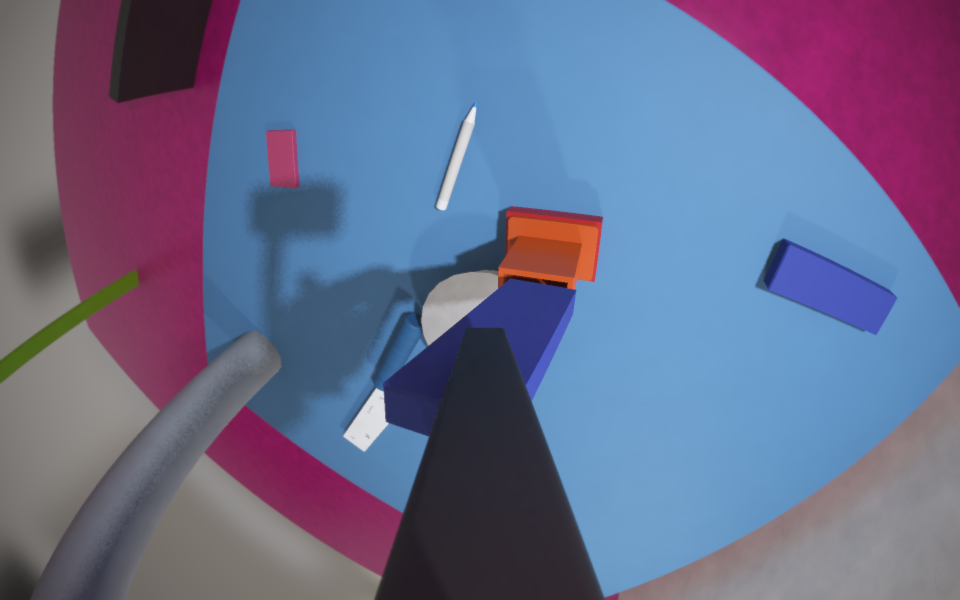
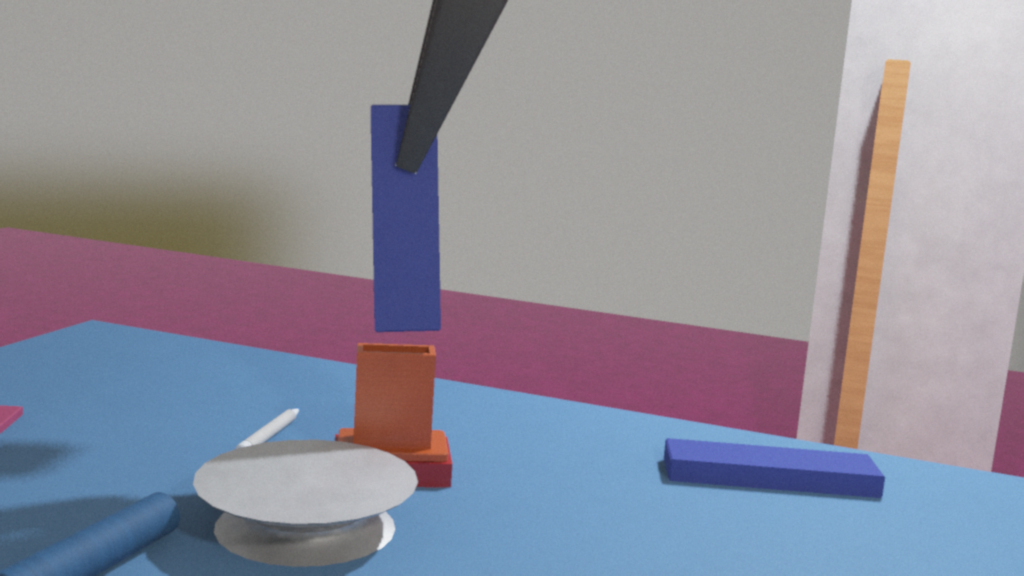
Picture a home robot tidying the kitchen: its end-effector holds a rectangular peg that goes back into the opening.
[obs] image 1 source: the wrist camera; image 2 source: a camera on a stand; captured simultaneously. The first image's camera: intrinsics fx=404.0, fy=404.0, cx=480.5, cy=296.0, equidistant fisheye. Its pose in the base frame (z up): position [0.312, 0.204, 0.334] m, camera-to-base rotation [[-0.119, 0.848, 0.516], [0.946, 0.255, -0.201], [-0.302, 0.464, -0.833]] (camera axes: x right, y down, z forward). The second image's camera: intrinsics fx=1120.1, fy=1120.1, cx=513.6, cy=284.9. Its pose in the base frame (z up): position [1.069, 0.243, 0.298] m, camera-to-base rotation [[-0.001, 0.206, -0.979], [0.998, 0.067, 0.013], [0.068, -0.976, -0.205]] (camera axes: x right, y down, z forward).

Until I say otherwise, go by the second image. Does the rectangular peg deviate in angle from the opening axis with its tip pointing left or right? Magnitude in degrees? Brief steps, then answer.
Tip at [407, 331]
50 mm back along its center line: [406, 246]
If it were straight, that would be at [411, 247]
The difference has a component of 5.8 px left
At about 1.71 px/mm, that's 5.8 / 1.71 = 3.4 mm
Its back end leans asin(3.4 / 50) = 4° that way, so its tip points right
=> 4° right
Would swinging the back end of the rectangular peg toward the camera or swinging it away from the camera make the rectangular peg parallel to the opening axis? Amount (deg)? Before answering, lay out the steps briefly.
If it were straight, the rectangular peg would be seen about 76° from end-on
It's seen about 87° from end-on
Its back end leans 87 - 76 = 11° away from the camera, so its tip points toward the camera
=> 11° toward
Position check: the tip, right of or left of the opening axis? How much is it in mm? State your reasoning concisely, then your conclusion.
Tip at [407, 331], opening at [396, 348]
Gap along the axis ≈ 10.5 mm
Pushed straight in, it lands at [406, 348]
Its miss has a component of 10.4 px right
Scale that way ≈ 1.7 px/mm
Offset = 10.4 / 1.7 = 6.1 mm
=> 6.1 mm right
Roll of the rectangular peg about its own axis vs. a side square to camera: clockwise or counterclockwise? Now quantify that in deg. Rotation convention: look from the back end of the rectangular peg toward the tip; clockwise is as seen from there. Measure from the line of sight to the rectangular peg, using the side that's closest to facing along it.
2° counterclockwise
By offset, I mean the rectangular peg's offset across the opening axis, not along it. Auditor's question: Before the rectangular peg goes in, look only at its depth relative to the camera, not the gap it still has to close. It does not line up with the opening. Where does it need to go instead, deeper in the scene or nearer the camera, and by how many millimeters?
Nearer the camera, 2.3 mm
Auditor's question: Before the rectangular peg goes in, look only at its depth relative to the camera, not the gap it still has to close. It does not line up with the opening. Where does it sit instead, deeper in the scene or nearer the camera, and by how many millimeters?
Deeper in the scene, 2.3 mm
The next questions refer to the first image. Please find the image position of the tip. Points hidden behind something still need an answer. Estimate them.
[541, 295]
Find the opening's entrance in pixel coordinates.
[534, 289]
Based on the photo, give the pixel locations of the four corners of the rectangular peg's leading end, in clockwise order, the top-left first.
[512, 280], [574, 290], [571, 311], [510, 300]
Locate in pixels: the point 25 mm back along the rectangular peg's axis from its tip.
[531, 309]
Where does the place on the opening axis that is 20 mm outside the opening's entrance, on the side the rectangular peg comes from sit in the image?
[527, 305]
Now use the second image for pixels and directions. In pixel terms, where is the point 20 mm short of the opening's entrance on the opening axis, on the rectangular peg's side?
[397, 315]
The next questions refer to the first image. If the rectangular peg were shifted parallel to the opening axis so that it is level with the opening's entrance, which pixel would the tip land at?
[544, 287]
